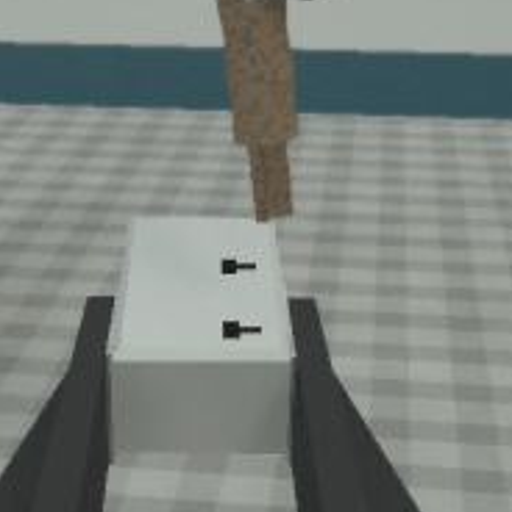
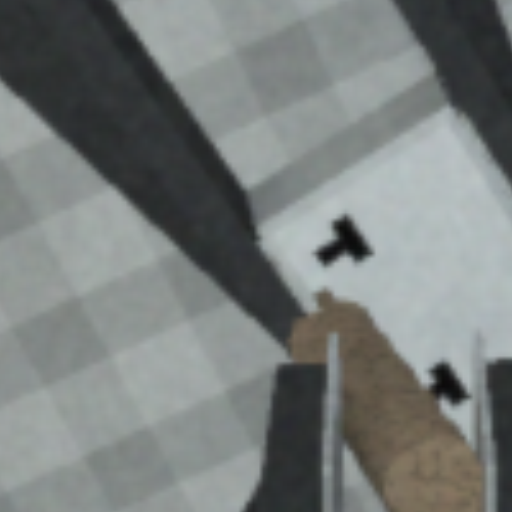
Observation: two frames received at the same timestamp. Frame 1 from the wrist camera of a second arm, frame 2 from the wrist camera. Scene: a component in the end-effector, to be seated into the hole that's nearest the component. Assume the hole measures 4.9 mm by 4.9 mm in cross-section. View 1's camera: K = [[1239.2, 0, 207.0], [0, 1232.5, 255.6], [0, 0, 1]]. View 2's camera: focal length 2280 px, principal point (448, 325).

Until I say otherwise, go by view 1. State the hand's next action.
Swing the component's tail end 8° right, pivoting on its tip. Turn it 7° counterclockwise, as seen from its tail end. Move the component 4.0 mm left. Then slide it straight in.
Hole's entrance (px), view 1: (242, 329)
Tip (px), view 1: (275, 214)
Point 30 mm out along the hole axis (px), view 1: (247, 122)
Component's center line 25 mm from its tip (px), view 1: (254, 27)
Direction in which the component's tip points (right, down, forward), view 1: [0.12, 0.89, 0.43]
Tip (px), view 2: (316, 317)
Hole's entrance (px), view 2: (339, 246)
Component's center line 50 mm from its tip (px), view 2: (435, 488)
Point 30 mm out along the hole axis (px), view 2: (365, 344)
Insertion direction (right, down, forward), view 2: [-0.12, -0.33, 0.94]
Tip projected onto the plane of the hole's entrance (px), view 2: (304, 261)
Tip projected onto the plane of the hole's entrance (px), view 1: (271, 332)
